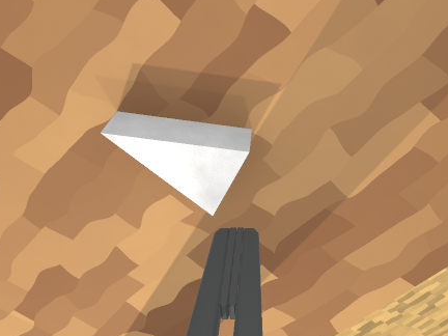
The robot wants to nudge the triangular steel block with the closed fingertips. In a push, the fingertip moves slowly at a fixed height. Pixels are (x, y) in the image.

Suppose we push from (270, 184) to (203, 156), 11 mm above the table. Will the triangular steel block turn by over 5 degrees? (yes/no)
no

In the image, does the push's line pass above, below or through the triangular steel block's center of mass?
Through it
